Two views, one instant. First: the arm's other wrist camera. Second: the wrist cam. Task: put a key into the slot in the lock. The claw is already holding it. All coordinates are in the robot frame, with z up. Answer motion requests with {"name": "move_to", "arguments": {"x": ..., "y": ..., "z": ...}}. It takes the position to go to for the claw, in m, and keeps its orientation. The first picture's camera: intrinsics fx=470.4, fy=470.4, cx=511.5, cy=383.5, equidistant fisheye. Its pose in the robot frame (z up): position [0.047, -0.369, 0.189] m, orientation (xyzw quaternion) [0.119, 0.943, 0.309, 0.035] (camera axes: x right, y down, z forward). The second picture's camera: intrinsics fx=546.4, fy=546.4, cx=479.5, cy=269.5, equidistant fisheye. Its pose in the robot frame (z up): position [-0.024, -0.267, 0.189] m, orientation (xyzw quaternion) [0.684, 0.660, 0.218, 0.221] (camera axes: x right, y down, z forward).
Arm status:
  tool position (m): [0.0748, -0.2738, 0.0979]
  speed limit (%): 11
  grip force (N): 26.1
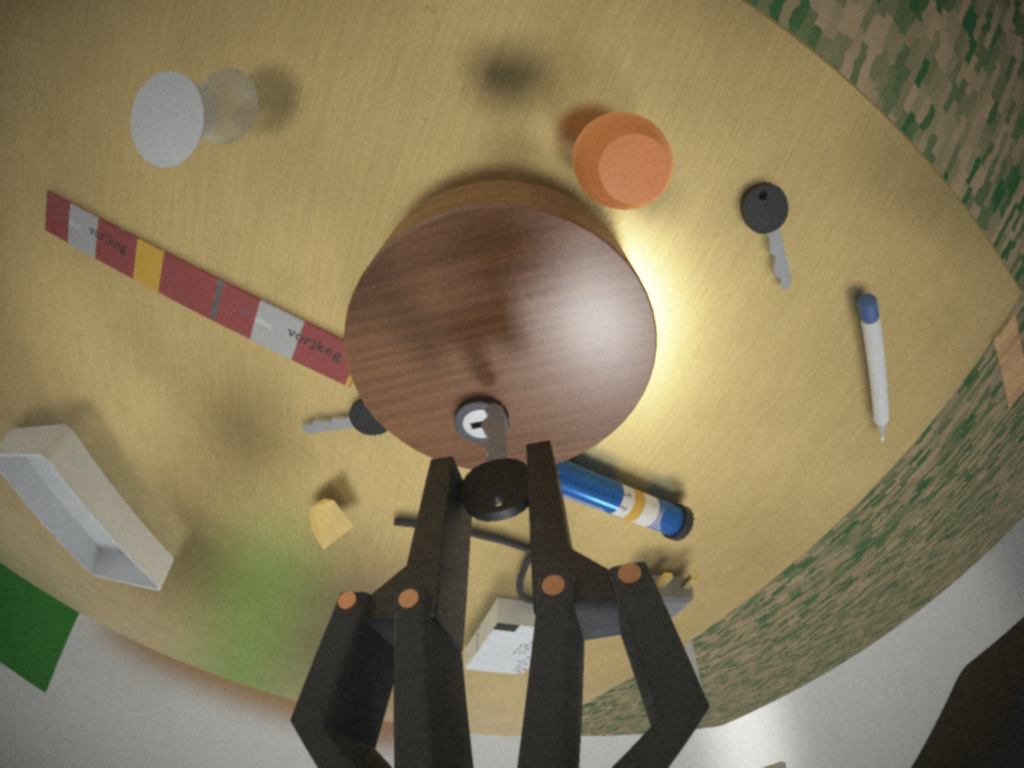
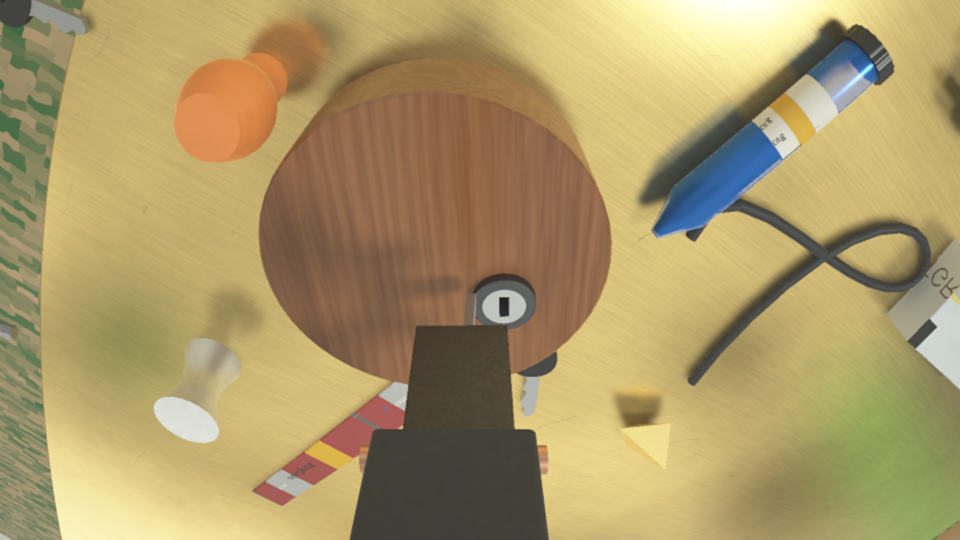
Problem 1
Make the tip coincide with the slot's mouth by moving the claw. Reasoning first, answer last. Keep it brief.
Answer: Now at [0.0748, -0.2738, 0.0979]
Move by [0.0070, 0.0098, -0.0038]
x: 0.0748 + 0.0070 = 0.0818
y: -0.2738 + 0.0098 = -0.2640
z: 0.0979 - 0.0038 = 0.0941
Answer: {"name": "move_to", "arguments": {"x": 0.0818, "y": -0.2640, "z": 0.0941}}
